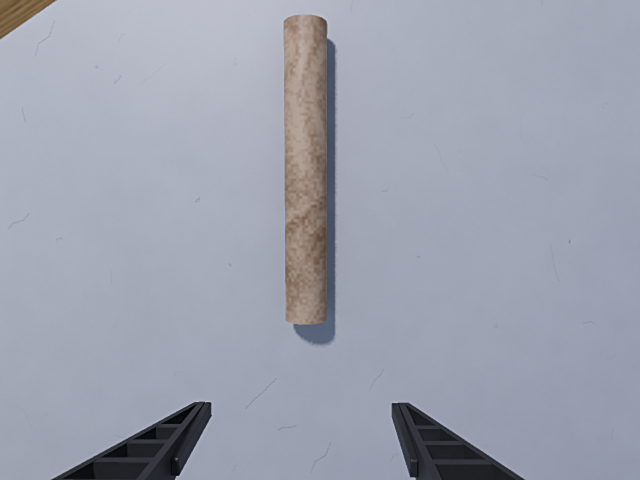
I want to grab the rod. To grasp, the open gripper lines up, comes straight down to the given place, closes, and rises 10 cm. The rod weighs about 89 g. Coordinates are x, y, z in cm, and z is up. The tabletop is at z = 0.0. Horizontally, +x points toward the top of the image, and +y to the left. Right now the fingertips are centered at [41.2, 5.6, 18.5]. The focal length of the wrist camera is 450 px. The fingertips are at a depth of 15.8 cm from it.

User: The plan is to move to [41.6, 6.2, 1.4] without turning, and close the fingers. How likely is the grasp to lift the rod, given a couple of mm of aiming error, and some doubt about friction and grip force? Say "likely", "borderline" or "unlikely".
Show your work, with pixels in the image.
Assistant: Open fingertips: [262, 296] and [349, 297]
Their height above the table: 1.4 cm
Way in: clear.
The fingers overlap it by 1.6 cm from their tips.
Width at the pads: 2.9 cm
Once gripped, the pads press on it head-on.
Weight: about 89 g
Center of mass: [305, 175], 8.8 cm horizontally from the middle of where it's gripped
The pads can hold that.
Answer: likely

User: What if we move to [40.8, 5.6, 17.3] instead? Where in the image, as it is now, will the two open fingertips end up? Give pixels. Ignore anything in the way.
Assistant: [219, 405] and [386, 406]

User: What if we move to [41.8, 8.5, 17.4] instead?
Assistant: [141, 379] and [308, 380]

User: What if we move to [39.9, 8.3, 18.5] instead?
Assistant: [135, 441] and [313, 442]

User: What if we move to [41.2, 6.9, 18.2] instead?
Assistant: [177, 404] and [353, 405]

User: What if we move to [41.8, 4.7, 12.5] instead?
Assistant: [260, 341] and [391, 341]

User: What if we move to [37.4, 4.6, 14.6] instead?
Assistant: [257, 451] and [399, 452]

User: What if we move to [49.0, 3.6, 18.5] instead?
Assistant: [265, 186] and [453, 185]
